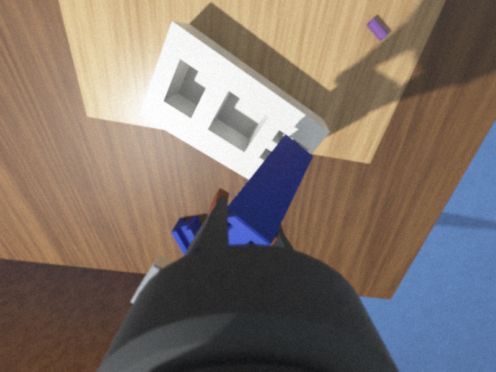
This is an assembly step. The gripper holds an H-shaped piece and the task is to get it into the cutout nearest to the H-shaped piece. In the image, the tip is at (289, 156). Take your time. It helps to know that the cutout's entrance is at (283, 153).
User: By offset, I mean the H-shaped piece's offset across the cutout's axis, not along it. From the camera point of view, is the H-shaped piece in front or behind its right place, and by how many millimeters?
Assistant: In front, 7.6 mm
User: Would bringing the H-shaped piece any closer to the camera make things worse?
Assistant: Yes
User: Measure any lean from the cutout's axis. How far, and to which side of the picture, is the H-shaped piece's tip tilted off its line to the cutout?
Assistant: 18.8° to the right
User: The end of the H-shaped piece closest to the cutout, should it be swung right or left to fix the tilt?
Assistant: It should be swung left.
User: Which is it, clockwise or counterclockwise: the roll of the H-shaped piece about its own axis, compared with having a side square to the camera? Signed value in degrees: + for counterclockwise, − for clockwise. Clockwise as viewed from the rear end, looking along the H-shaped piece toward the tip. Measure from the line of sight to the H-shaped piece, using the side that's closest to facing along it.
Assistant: -8.2
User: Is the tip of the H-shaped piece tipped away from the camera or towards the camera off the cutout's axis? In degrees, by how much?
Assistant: towards, 1.1°
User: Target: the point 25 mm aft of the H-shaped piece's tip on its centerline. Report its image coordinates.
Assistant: (282, 167)
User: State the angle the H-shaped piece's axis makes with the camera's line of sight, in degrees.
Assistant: 31.4°
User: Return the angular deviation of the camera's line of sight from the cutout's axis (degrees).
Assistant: 24.3°
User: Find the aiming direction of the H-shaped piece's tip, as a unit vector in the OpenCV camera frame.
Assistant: [0.42, -0.54, 0.73]
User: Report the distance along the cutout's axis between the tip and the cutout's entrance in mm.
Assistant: Unclear from this far: about 19 to 48 mm. A closer look would help.
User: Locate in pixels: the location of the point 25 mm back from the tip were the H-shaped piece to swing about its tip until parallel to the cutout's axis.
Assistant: (290, 166)
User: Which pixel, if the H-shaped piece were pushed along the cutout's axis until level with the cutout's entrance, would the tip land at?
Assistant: (288, 146)
